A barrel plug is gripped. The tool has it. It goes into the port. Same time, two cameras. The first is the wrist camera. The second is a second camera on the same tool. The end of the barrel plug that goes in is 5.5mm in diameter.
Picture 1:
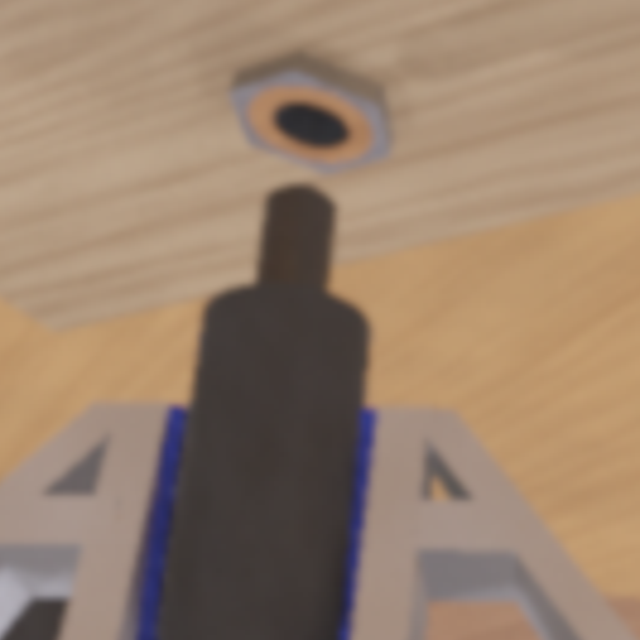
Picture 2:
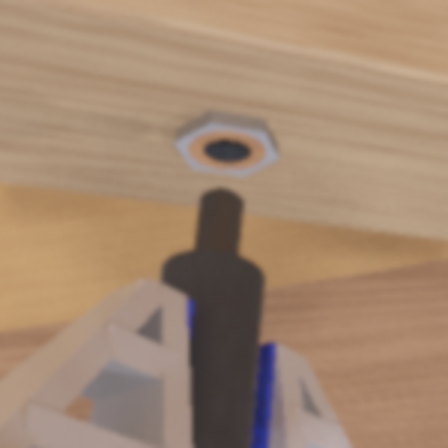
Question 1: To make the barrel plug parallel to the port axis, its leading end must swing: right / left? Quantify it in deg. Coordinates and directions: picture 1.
6.3° right
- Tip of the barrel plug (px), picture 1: [302, 196]
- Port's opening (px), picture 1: [311, 125]
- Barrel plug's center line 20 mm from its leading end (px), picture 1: [274, 437]
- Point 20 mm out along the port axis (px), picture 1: [253, 351]
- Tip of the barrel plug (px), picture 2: [222, 195]
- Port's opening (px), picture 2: [227, 151]
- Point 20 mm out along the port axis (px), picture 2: [225, 299]
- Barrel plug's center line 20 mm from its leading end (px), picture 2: [205, 344]
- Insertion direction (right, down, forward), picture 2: [-0.07, -0.93, 0.37]
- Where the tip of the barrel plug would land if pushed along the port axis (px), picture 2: [223, 149]
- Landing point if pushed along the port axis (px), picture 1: [319, 126]
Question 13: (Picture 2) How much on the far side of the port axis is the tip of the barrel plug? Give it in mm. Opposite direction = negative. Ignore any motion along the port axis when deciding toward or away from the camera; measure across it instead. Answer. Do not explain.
0
